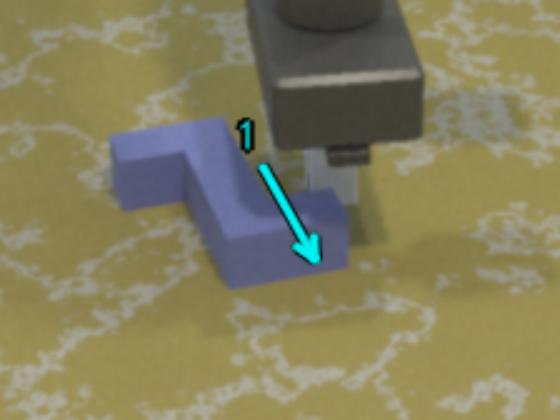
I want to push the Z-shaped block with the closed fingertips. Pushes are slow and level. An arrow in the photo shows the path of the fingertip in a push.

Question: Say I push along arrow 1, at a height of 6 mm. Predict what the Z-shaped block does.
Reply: It slides, and turns clockwise by about 15° (seen from above).
